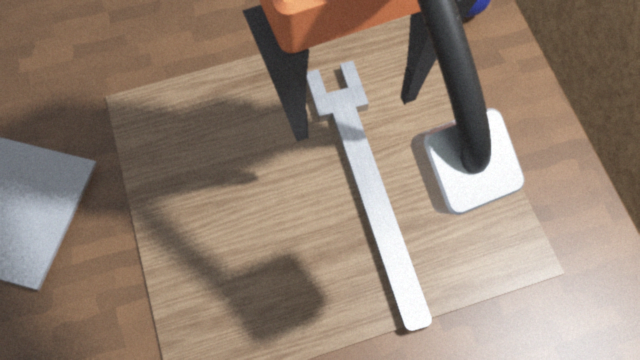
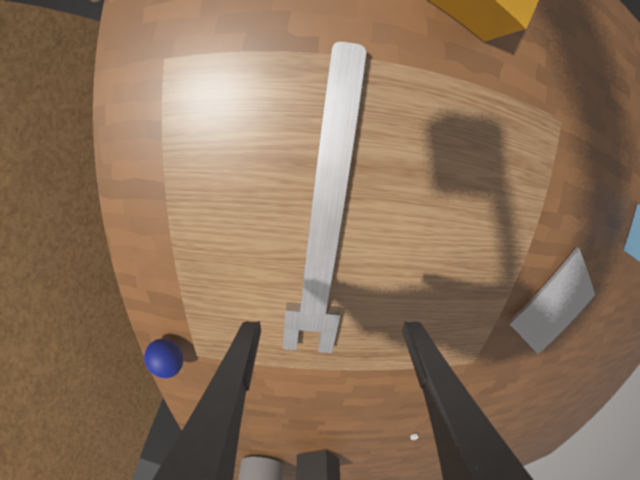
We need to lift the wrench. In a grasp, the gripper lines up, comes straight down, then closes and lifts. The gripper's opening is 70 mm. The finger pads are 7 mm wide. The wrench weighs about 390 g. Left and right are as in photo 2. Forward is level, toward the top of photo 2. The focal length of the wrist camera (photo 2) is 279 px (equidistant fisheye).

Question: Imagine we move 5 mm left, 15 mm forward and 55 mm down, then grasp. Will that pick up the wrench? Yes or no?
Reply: No

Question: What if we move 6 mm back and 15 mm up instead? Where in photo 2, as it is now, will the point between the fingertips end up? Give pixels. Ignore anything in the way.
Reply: (334, 359)

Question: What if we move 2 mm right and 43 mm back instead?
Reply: (334, 379)

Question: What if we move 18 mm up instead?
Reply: (335, 356)
